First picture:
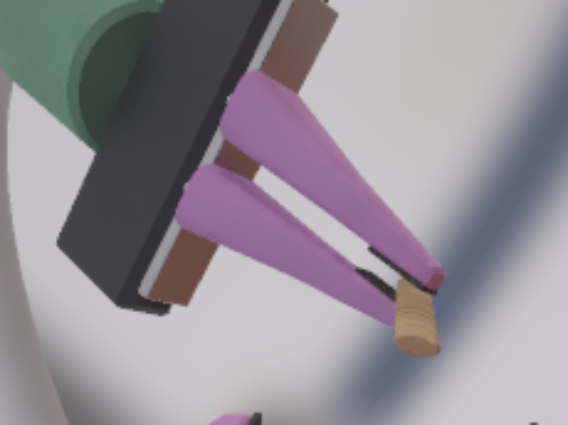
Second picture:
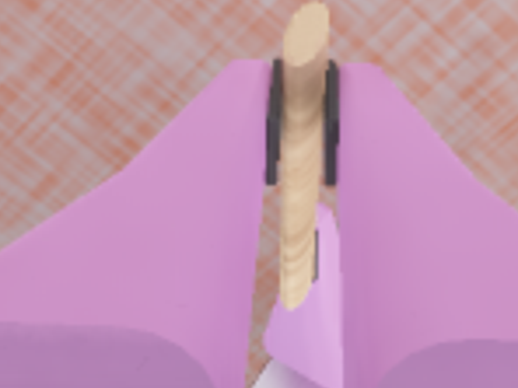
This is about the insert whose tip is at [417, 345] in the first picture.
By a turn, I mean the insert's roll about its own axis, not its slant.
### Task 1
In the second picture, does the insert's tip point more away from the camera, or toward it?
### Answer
away
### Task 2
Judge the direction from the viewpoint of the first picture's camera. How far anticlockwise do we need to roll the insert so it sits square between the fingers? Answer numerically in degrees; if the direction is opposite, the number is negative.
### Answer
-16.4
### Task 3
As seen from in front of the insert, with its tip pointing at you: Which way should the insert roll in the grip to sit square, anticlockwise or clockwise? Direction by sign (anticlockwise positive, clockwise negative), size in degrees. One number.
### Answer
-16.4
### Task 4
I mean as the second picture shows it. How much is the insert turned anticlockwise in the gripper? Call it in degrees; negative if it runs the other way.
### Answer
-16.4
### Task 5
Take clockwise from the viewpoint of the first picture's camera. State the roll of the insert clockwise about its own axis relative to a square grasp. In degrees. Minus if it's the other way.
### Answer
-16.4
